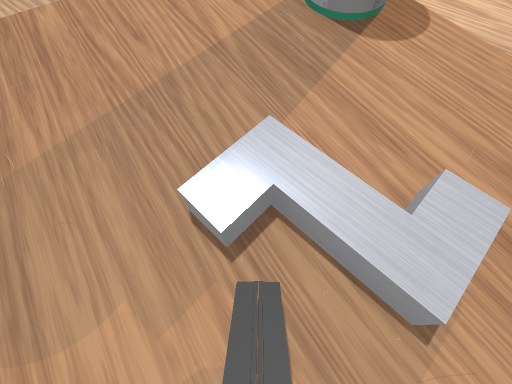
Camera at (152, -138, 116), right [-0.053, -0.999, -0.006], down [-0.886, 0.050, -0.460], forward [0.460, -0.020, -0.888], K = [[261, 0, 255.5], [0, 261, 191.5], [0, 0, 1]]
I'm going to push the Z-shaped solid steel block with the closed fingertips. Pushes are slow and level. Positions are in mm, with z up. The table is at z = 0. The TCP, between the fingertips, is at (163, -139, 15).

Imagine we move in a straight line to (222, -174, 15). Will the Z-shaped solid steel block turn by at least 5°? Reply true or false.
true

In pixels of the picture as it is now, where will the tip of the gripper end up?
(327, 155)
